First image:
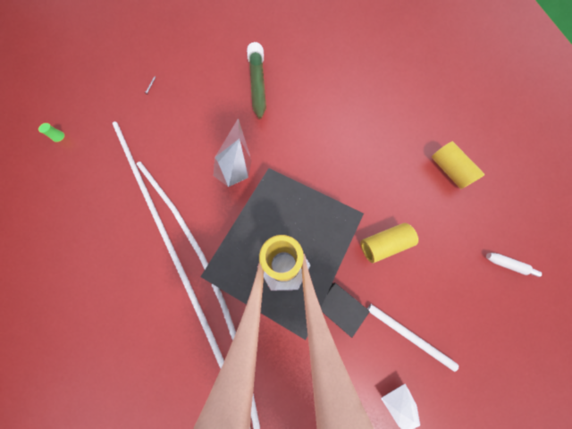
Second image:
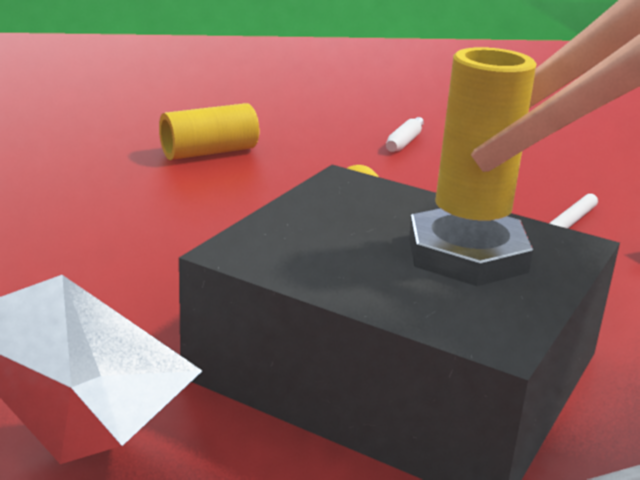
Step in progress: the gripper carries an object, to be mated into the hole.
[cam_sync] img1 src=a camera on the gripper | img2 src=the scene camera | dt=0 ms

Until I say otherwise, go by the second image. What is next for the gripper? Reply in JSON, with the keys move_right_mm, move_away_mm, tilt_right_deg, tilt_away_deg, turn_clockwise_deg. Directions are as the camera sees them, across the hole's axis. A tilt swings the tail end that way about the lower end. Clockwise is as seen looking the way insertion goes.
{"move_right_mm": 0.2, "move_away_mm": -0.2, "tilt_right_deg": 0, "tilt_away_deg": 0, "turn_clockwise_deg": 0}
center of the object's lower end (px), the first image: (283, 264)
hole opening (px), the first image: (283, 265)
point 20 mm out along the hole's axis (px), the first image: (282, 263)
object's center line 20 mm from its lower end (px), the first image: (282, 261)
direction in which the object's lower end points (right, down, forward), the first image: [0.02, 0.30, 0.95]
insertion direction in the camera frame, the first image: [0.02, 0.30, 0.95]
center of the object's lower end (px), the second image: (473, 204)
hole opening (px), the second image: (470, 230)
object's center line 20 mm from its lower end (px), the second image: (482, 143)
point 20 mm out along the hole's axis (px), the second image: (479, 171)
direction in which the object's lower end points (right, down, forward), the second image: [-0.06, 0.89, 0.45]
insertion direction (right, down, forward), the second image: [-0.06, 0.89, 0.45]
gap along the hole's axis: 9.1 mm
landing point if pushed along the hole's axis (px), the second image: (469, 230)
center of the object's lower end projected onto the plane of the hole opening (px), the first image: (284, 265)
